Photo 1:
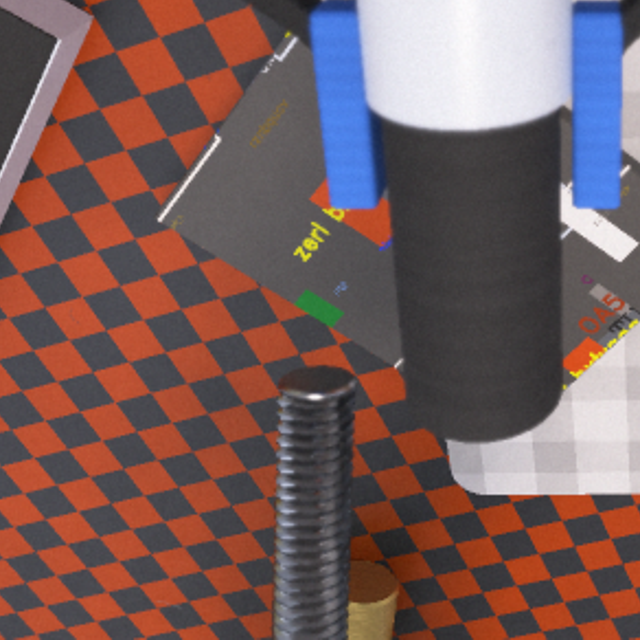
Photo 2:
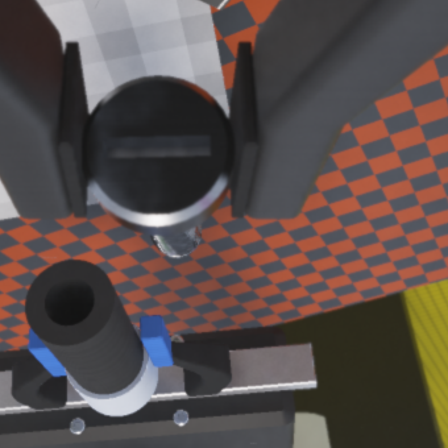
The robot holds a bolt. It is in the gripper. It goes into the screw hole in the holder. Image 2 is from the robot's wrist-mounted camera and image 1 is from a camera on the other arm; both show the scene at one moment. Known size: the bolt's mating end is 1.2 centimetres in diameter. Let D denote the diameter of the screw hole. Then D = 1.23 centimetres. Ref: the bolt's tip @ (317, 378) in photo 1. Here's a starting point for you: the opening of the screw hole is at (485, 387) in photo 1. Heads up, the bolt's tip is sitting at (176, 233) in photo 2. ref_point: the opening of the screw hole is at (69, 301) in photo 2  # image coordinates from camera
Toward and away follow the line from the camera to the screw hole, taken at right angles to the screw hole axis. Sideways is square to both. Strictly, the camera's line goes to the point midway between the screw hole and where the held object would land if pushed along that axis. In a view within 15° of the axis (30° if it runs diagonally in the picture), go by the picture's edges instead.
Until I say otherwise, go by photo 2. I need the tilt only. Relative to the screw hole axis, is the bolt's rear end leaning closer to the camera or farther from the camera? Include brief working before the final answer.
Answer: If it were straight, the bolt would be seen about 27° from end-on
It's seen about 10° from end-on
Its rear end leans 27 - 10 = 17° closer to the camera, so its leading end points farther from the camera
=> closer

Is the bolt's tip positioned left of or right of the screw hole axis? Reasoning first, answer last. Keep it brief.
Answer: Leading end at (176, 233), screw hole at (69, 301)
Gap along the axis ≈ 7.4 mm
Pushed straight in, it lands at (180, 246)
Its miss has a component of 123.7 px right
Scale that way ≈ 4.16 px/mm
Offset = 123.7 / 4.16 = 29.7 mm
=> right

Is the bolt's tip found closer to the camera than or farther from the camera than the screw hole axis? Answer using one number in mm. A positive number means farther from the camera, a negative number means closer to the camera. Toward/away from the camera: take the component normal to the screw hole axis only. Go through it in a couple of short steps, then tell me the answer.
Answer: Photo 2: leading end at (176, 233), screw hole at (69, 301)
Photo 1: leading end at (317, 378), screw hole at (485, 387)
Let g be the gap along the axis, d the offset away from photo 2's camera, and s the offset to the right in photo 2
s ≈ 29.8 mm
In photo 2 it looks -0.7 mm out along the axis: 0.43 g + 0.89 d - 0.16 s = -0.7
In photo 1 it looks -3.5 mm out along the axis: 0.78 g - 0.55 d - 0.29 s = -3.5
Solving: g = 7.3 mm, d = 1.0 mm
=> 1.0

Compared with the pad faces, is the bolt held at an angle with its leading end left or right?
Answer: right
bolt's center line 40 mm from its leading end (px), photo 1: (310, 620)
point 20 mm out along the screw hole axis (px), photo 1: (490, 497)
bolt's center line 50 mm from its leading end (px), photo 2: (165, 183)
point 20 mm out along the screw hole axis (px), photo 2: (47, 268)
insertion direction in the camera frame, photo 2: [0.13, 0.46, 0.88]
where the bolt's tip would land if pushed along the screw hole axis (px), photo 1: (312, 338)
